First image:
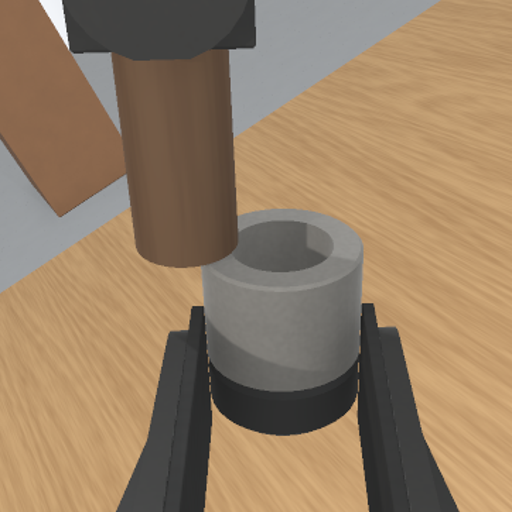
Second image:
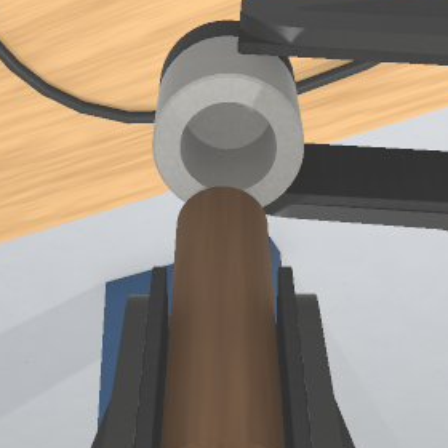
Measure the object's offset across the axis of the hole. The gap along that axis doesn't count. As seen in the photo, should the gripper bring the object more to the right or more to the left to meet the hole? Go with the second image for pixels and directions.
It should bring it more to the right.
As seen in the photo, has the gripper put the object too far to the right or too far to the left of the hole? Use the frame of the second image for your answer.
It has put it too far to the left.
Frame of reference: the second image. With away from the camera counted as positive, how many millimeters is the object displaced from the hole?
11.8 mm
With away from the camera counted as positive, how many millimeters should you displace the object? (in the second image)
-11.8 mm
